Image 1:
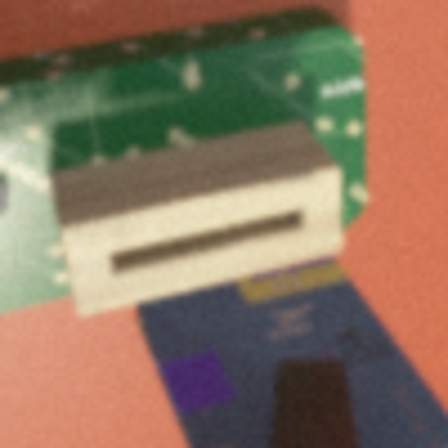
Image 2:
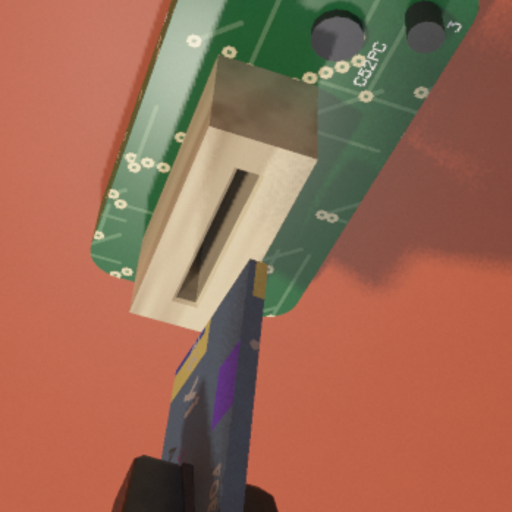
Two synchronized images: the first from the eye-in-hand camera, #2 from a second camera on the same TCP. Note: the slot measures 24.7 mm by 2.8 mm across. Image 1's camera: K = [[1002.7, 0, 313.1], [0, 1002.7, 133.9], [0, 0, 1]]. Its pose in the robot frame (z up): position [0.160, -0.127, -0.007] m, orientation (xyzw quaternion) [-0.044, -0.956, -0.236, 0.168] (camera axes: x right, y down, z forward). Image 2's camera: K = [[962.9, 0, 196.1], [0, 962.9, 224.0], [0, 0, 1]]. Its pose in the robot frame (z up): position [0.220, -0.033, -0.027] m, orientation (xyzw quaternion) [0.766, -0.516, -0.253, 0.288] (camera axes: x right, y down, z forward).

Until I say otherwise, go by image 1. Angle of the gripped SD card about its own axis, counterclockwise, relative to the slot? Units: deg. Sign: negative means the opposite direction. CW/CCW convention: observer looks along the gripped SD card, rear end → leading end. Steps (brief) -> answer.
Across its leading end, its midline runs from [133, 308] to [333, 261]
Matched to the slot, that would run from [134, 313] to [333, 257]
So it's rolled about 3° clockwise
Answer: -3

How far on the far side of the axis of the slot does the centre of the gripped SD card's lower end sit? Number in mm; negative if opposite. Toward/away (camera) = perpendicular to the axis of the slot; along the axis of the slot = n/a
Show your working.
Image 1: leading end at [236, 284], slot at [210, 240]
Image 2: leading end at [218, 320], slot at [214, 243]
Let g be the gap along the axis, d the offset away from image 1's camera, and s the offset to the right in image 1
s ≈ 0.5 mm
In image 1 it looks 5.8 mm out along the axis: 0.58 g + 0.81 d = 5.8
In image 2 it looks 1.4 mm across the axis (right is positive): -1.0 d + 0.04 s = 1.4
Solving: g = 11.9 mm, d = -1.4 mm
Answer: -1.4

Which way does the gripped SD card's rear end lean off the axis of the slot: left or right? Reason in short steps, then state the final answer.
Leading end at [236, 284]
10 mm back along its center line: [267, 337]
If it were straight, that would be at [263, 337]
The difference has a component of 3.4 px right
At about 9.51 px/mm, that's 3.4 / 9.51 = 0.4 mm
Its rear end leans asin(0.4 / 10) = 2° that way, so its leading end points left
Answer: right

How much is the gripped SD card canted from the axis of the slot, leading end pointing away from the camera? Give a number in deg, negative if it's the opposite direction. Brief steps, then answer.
Leading end at [236, 284]
10 mm back along its center line: [267, 337]
If it were straight, that would be at [263, 337]
The difference has a component of 2.4 px farther from the camera
At about 7.1 px/mm, that's 2.4 / 7.1 = 0.3 mm
Its rear end leans asin(0.3 / 10) = 2° that way, so its leading end points closer to the camera
Answer: -2
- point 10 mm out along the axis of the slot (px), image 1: [232, 286]
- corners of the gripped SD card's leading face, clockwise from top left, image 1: [132, 301], [333, 254], [332, 268], [134, 316]
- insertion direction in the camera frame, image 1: [-0.34, -0.44, 0.83]
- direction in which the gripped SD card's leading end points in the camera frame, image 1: [-0.38, -0.45, 0.81]
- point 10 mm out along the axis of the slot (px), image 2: [208, 304]
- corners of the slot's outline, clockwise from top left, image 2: [237, 171], [259, 177], [195, 305], [175, 299]
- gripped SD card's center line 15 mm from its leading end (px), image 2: [203, 432]
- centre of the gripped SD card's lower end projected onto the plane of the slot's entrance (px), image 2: [225, 246]
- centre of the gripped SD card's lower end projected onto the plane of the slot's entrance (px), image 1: [210, 230]
